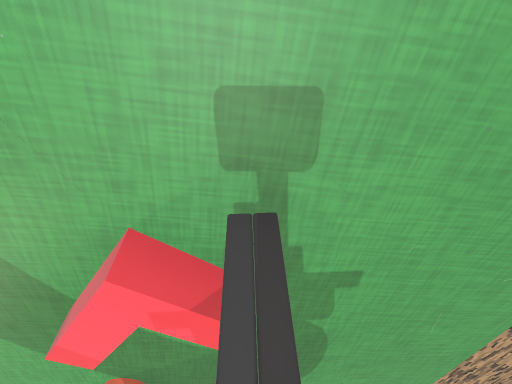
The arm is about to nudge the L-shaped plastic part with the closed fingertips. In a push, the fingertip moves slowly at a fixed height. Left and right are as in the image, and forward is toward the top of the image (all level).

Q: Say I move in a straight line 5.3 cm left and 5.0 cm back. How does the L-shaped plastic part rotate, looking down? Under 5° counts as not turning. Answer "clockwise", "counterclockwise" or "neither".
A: neither

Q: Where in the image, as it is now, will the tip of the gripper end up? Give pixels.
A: [157, 296]

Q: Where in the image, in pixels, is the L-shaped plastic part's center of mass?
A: [141, 304]

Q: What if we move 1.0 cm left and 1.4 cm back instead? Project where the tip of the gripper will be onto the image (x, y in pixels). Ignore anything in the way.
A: [231, 251]

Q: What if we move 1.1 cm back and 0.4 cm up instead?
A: [253, 254]

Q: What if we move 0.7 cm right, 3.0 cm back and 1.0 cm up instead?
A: [268, 288]

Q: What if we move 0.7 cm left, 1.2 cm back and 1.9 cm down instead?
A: [238, 221]

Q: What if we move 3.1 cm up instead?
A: [255, 290]
